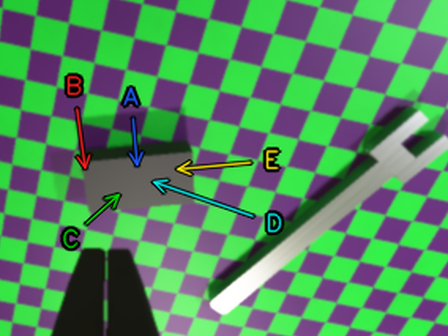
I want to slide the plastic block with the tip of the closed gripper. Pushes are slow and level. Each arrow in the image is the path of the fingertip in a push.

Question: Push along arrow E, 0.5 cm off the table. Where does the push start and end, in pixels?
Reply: From (250, 162) to (178, 169)

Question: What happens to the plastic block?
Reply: It slides along with almost no turn.
